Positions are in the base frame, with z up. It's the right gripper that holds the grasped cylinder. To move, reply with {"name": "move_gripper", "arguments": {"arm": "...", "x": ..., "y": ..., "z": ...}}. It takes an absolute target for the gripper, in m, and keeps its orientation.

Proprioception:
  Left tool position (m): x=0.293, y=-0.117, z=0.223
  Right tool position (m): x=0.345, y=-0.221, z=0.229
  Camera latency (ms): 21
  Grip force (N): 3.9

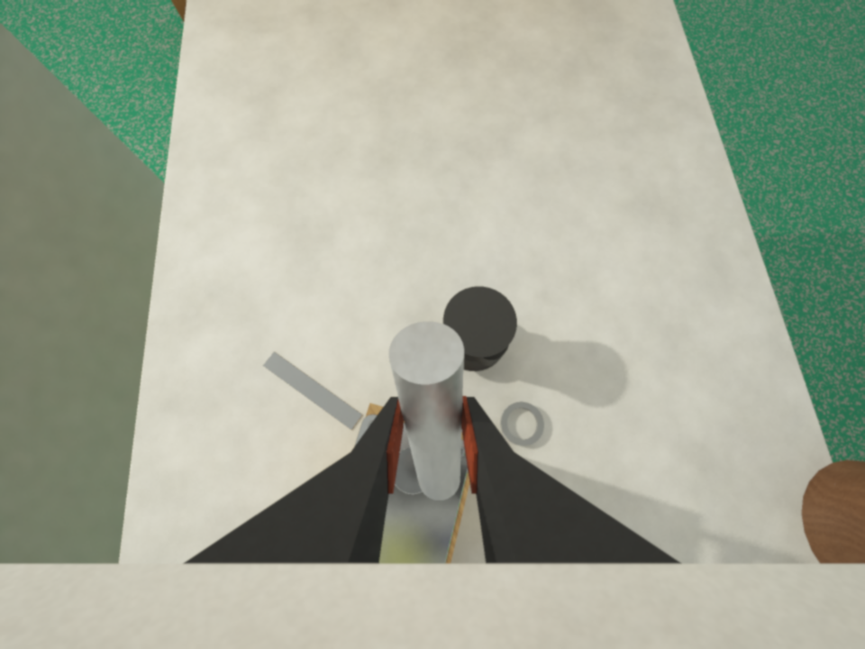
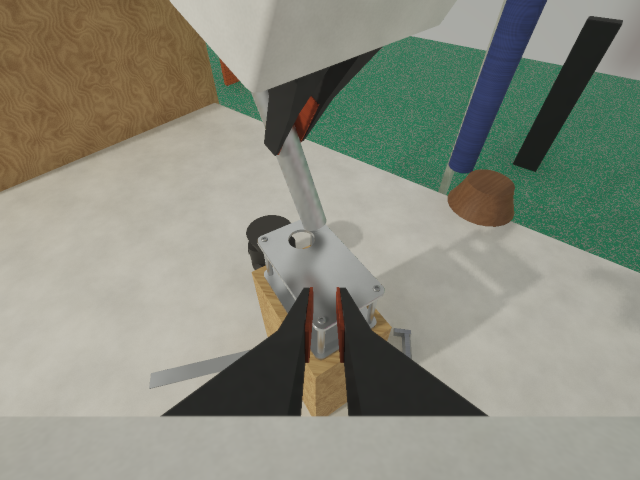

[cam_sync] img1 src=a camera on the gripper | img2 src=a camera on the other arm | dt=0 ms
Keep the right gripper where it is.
{"name": "move_gripper", "arguments": {"arm": "right", "x": 0.345, "y": -0.221, "z": 0.229}}

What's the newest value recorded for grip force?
3.9 N
